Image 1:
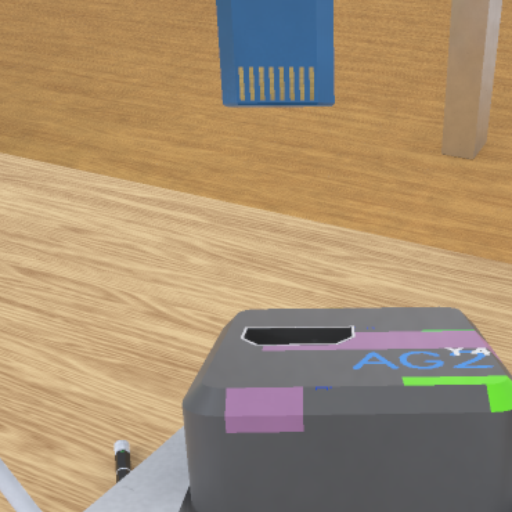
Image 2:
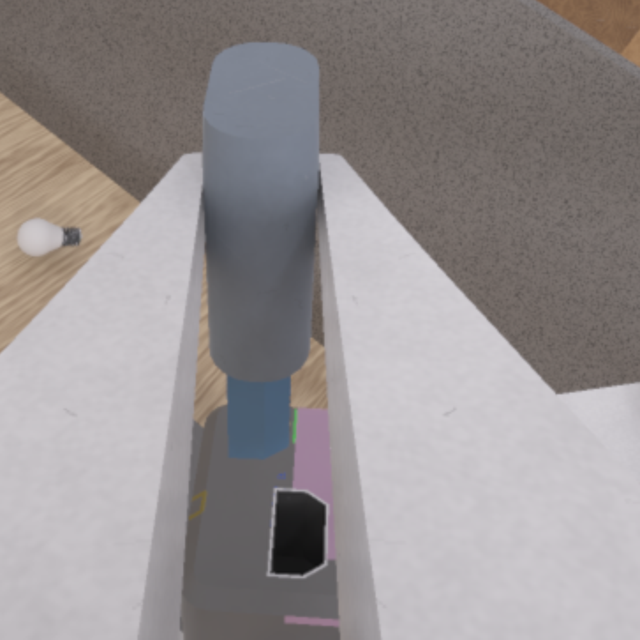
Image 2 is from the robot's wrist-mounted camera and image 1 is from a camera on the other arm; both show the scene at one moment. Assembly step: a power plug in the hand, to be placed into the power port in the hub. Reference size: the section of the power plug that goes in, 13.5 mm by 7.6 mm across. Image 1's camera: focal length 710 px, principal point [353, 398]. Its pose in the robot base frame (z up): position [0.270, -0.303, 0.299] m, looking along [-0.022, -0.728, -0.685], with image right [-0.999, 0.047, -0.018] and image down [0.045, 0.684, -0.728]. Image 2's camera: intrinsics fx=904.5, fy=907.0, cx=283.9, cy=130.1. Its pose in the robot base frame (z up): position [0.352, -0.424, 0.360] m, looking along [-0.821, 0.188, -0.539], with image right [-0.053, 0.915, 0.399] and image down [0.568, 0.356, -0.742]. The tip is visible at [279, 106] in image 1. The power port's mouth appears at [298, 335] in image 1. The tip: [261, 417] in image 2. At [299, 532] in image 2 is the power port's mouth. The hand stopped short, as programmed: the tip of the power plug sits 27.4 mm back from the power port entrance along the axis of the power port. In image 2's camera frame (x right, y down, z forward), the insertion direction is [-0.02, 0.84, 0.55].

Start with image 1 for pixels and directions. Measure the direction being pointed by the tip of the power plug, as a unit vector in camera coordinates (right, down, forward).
[0.01, 0.94, 0.35]

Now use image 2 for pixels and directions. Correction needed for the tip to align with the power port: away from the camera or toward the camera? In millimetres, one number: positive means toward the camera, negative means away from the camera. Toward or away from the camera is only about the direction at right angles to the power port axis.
-1.4

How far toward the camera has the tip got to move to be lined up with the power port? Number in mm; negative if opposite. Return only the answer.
-1.4

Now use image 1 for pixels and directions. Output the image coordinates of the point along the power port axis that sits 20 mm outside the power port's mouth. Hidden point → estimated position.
[292, 172]

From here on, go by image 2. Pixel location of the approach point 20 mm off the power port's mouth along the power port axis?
[303, 445]

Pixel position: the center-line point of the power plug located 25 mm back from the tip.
[262, 275]

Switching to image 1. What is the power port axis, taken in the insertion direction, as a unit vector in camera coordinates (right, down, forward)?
[0.01, 0.94, 0.35]

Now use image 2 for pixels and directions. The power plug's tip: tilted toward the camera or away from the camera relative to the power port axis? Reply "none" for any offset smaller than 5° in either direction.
none

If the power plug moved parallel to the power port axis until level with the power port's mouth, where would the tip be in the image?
[260, 539]

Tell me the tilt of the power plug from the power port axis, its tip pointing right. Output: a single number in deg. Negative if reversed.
0

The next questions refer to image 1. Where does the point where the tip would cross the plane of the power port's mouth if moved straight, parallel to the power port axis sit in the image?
[287, 324]
